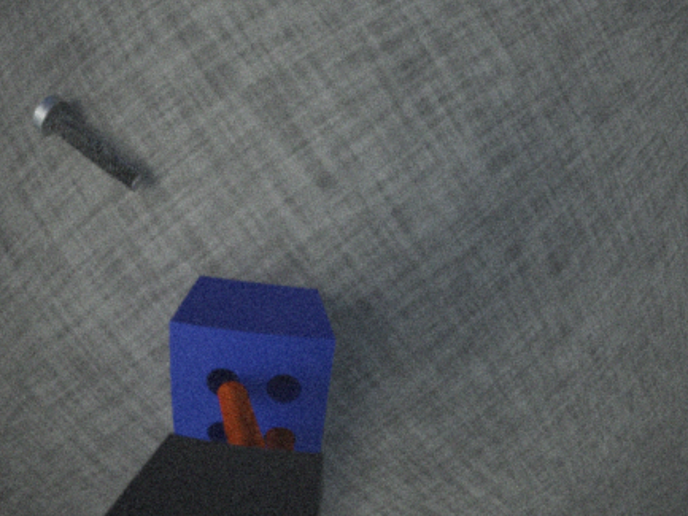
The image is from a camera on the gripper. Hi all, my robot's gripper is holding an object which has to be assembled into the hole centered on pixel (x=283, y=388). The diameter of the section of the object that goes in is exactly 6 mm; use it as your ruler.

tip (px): (232, 392)
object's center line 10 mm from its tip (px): (240, 422)
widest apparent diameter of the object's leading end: 29 px
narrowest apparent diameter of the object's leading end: 23 px
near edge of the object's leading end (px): (232, 380)
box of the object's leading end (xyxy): [218, 381, 246, 404]
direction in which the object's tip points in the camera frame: [-0.42, -0.09, 0.90]
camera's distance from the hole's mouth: 8.4 cm
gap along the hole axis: 2.3 mm
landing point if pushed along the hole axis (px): (233, 387)
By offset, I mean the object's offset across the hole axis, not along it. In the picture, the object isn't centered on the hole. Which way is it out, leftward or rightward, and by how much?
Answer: Leftward, 10.4 mm
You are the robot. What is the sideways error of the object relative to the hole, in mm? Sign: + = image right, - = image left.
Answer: -10.4 mm
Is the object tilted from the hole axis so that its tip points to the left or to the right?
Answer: left
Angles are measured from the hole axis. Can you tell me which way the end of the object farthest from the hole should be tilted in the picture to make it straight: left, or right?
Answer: Left
